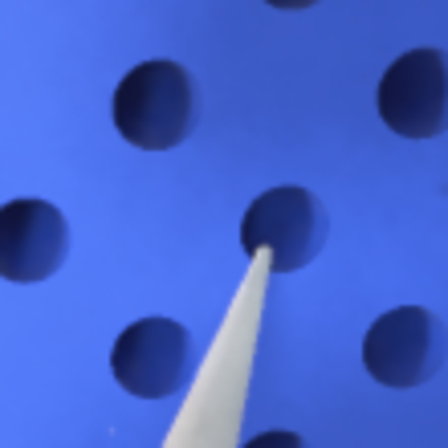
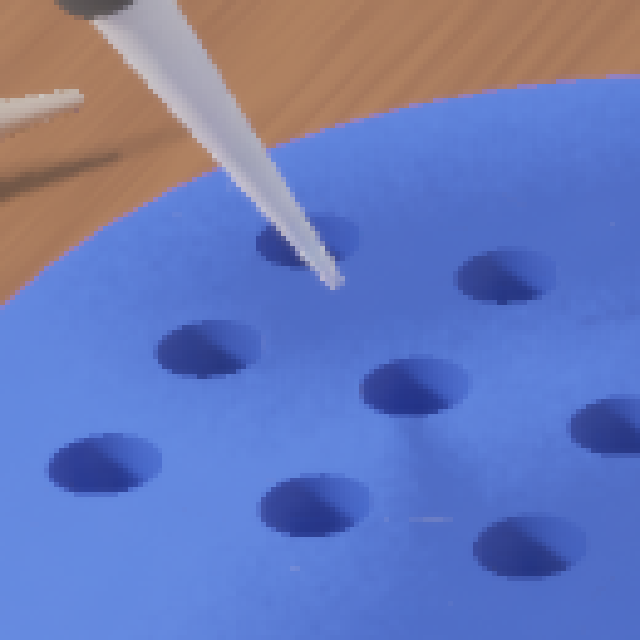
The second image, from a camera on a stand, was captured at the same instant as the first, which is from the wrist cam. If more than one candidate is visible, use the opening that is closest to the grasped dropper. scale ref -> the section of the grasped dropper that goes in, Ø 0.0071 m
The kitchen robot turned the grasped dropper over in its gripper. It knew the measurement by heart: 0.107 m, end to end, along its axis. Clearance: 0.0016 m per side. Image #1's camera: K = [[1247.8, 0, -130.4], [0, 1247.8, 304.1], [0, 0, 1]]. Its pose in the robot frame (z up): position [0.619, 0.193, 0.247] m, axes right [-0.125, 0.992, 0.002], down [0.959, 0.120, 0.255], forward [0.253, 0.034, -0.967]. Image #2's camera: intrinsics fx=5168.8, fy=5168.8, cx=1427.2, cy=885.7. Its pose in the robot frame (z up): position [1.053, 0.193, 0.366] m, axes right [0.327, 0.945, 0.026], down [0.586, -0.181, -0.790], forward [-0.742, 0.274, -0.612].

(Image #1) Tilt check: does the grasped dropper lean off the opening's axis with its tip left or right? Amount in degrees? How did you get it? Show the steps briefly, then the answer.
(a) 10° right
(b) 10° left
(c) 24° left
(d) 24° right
Tip at [264, 253]
30 mm back along its center line: [210, 417]
If it were straight, that would be at [378, 333]
The difference has a component of 143.7 px left
At about 12.01 px/mm, that's 143.7 / 12.01 = 12.0 mm
Its rear end leans asin(12.0 / 30) = 24° that way, so its tip points right
So: d
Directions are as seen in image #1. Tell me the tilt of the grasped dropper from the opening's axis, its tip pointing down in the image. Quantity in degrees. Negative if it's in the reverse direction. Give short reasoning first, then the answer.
Tip at [264, 253]
30 mm back along its center line: [210, 417]
If it were straight, that would be at [378, 333]
The difference has a component of 98.9 px down in the image
At about 11.49 px/mm, that's 98.9 / 11.49 = 8.6 mm
Its rear end leans asin(8.6 / 30) = 17° that way, so its tip points up in the image
So: -17
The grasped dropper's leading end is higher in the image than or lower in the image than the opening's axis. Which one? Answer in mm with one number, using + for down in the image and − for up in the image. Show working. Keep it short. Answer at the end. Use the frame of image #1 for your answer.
Tip at [264, 253], opening at [284, 229]
Gap along the axis ≈ 12.9 mm
Pushed straight in, it lands at [229, 228]
Its miss has a component of 0.7 px up in the image
Scale that way ≈ 8.64 px/mm
Offset = 0.7 / 8.64 = 0.1 mm
So: -0.1
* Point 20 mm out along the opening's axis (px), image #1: [350, 269]
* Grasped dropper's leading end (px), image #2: [335, 280]
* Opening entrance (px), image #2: [415, 386]
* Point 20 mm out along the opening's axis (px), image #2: [394, 198]
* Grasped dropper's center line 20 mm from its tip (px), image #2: [244, 159]
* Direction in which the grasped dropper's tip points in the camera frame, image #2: [0.21, 0.43, 0.88]
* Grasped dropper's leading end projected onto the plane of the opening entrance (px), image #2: [349, 401]
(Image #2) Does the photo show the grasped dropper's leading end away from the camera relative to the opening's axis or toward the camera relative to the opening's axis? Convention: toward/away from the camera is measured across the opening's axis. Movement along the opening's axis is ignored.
Toward
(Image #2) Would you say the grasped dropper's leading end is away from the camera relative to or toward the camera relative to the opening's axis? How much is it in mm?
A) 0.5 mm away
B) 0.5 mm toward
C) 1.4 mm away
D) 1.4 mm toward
D
